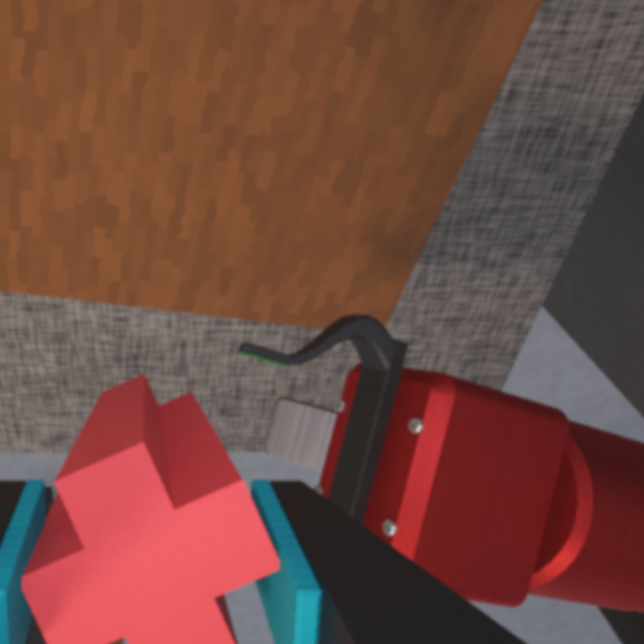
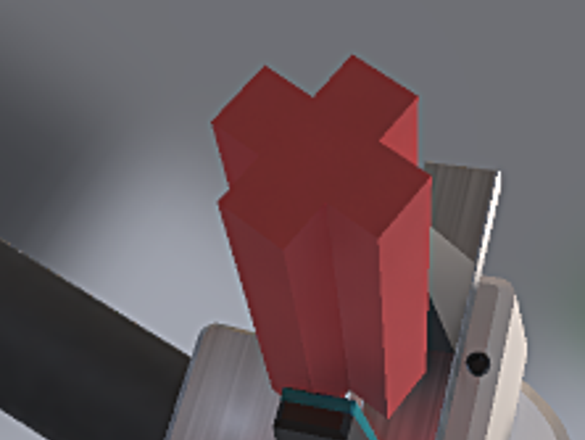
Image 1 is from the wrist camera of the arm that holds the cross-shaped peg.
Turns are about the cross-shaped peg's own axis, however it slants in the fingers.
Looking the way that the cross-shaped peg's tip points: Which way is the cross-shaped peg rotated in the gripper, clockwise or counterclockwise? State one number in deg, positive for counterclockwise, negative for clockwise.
24.1
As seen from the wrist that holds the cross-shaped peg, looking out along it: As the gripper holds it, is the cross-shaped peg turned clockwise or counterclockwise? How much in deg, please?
counterclockwise, 24.1°
